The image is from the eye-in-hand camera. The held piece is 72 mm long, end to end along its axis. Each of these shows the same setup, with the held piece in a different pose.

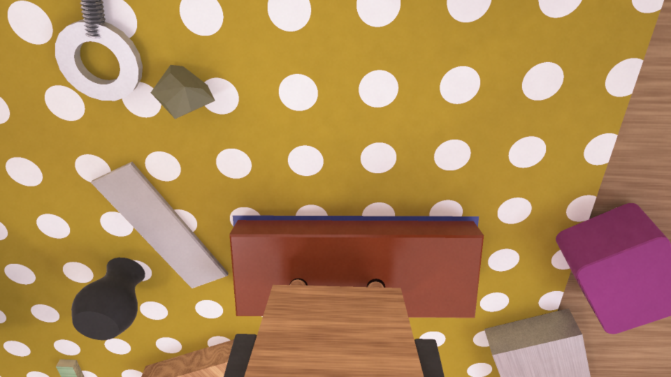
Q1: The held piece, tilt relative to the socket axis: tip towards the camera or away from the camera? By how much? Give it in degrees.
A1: Away, 2.3°

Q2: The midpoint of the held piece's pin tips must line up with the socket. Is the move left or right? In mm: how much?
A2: Right, 0.2 mm

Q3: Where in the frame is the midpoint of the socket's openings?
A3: [337, 286]

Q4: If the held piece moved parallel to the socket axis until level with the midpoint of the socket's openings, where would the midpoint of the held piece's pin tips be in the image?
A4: [336, 286]

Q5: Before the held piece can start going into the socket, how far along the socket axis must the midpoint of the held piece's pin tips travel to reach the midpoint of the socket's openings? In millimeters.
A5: 0.4 mm

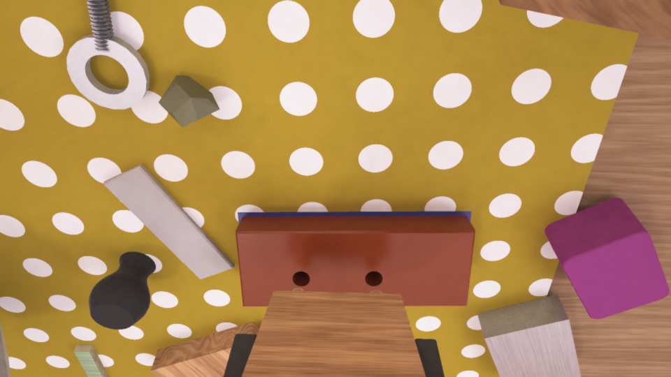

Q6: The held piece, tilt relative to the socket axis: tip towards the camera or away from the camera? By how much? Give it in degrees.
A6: Away, 10.5°

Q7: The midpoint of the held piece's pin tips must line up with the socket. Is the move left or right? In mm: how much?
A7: 0.0 mm

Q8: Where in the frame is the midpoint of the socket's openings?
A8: [337, 278]

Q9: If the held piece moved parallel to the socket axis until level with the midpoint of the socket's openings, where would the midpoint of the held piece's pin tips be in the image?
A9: [337, 279]

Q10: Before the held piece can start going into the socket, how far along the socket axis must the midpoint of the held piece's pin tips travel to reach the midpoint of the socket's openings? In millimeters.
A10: 11.2 mm

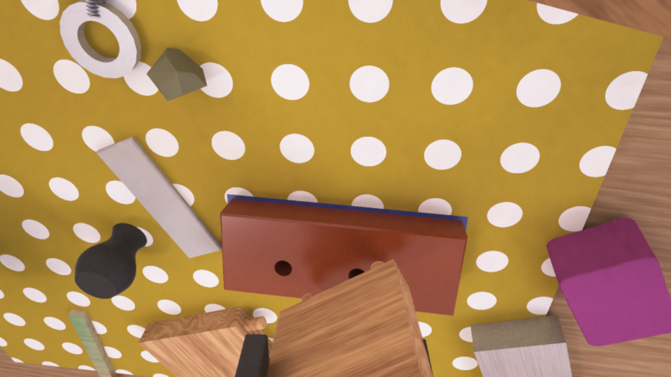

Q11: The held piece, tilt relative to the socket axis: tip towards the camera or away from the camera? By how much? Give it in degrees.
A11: Away, 4.6°

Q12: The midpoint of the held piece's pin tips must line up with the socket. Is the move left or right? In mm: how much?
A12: Left, 9.6 mm

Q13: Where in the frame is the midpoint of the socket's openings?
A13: [320, 272]

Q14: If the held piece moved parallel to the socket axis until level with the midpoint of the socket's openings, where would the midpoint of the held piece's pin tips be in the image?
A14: [345, 275]

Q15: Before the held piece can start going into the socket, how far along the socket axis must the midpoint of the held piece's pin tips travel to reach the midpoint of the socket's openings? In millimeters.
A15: 5.6 mm

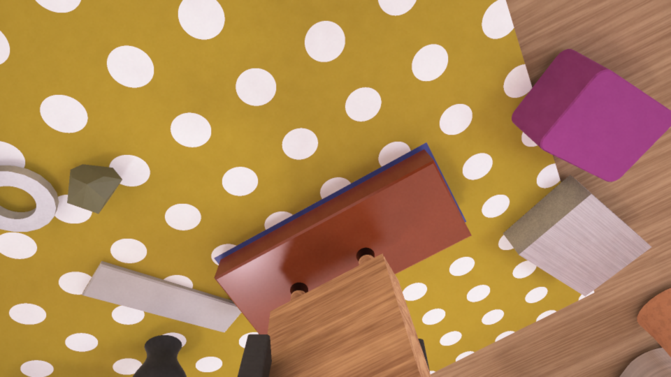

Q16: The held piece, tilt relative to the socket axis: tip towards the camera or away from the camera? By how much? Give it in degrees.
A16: Away, 0.3°

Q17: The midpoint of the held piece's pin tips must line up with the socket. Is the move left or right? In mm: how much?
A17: 0.0 mm

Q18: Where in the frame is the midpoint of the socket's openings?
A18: [331, 273]

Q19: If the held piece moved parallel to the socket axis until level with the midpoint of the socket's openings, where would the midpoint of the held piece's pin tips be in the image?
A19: [331, 273]

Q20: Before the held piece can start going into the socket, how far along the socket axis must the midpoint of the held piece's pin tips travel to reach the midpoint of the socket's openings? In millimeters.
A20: 4.0 mm
